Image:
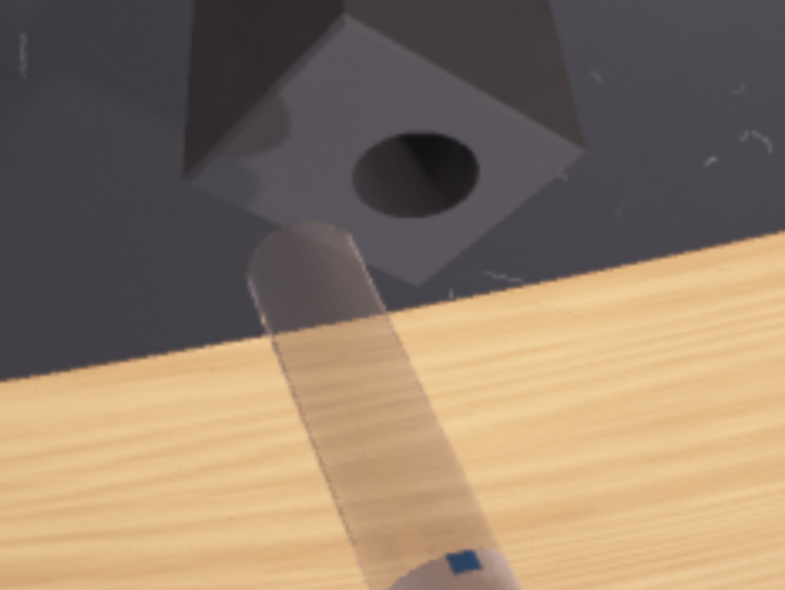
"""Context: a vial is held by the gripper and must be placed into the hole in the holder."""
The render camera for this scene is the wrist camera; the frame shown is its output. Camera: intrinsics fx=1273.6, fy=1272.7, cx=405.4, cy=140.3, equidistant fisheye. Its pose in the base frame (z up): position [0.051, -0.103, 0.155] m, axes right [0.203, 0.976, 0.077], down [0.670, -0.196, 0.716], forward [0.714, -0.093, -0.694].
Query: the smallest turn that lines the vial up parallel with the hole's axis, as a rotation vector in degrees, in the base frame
[17, 3, 0]
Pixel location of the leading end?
[299, 259]
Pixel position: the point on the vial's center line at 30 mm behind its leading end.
[393, 475]
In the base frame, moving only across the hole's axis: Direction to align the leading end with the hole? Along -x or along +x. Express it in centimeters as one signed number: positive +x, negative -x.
0.98
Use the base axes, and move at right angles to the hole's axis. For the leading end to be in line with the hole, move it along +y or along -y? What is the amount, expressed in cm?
+y, 1.23 cm
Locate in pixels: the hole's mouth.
[415, 176]
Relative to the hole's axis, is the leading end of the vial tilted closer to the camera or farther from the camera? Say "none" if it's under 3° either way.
farther
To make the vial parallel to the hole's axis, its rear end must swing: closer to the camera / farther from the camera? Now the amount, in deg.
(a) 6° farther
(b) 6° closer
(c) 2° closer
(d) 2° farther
a
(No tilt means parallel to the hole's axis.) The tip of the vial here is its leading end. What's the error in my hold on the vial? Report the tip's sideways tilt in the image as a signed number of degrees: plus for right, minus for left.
-16°
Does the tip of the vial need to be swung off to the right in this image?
Yes.
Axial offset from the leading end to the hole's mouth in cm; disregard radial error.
1.75 cm
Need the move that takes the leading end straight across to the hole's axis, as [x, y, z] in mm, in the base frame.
[9.8, 12.3, 0.0]
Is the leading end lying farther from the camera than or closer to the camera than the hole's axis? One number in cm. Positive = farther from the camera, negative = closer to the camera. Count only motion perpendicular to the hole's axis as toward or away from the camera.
-0.74
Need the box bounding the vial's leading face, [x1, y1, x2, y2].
[250, 220, 346, 296]
